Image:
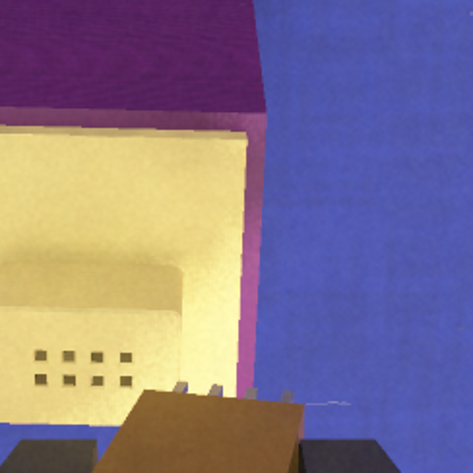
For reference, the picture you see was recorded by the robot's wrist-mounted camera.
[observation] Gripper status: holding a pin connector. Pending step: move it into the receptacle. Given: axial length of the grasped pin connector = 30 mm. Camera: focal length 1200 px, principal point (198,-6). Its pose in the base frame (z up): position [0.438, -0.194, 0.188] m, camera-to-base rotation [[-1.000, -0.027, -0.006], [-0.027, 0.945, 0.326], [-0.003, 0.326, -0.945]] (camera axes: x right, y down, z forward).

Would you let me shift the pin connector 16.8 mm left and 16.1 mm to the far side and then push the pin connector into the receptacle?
Not yet. Swing the pin connector's back end 11° right and 16° to the far side, pivoting on its tip. Then make that move, and push it straight in.

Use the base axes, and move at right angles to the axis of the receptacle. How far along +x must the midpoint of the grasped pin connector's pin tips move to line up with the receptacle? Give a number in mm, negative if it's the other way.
17.5

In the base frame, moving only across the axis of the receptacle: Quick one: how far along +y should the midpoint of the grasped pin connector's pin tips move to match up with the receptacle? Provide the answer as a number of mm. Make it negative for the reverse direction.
15.4

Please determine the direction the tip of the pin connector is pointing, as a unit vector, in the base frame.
[-0.19, 0.28, -0.94]

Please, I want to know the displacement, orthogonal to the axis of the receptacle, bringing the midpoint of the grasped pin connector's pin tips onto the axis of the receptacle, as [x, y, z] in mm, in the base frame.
[17.5, 15.4, 0.0]

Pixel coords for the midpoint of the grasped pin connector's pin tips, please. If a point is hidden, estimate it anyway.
(234,408)

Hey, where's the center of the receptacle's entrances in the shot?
(83,369)

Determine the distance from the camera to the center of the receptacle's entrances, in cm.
15.6 cm

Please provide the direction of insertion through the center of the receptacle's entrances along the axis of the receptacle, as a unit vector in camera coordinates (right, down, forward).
[0.00, -0.33, 0.95]

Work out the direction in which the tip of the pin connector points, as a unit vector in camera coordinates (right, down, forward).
[0.18, -0.03, 0.98]

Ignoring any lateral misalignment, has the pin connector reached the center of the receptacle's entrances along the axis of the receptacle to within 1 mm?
no

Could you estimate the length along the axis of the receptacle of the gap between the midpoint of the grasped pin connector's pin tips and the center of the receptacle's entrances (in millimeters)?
26.5 mm

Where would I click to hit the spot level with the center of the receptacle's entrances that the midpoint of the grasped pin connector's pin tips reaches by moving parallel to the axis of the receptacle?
(228,264)
